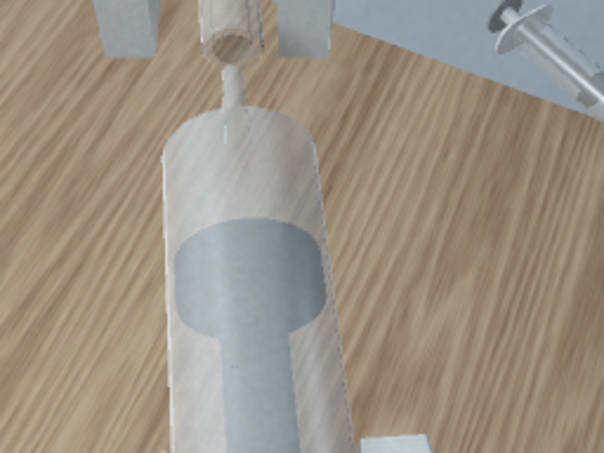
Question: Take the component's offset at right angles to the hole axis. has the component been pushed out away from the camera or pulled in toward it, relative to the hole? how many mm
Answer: pushed out away from the camera, 1.0 mm

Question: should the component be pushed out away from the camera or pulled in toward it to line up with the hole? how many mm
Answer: pulled in toward the camera, 1.0 mm

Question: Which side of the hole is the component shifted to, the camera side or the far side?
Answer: The far side, 1.0 mm.
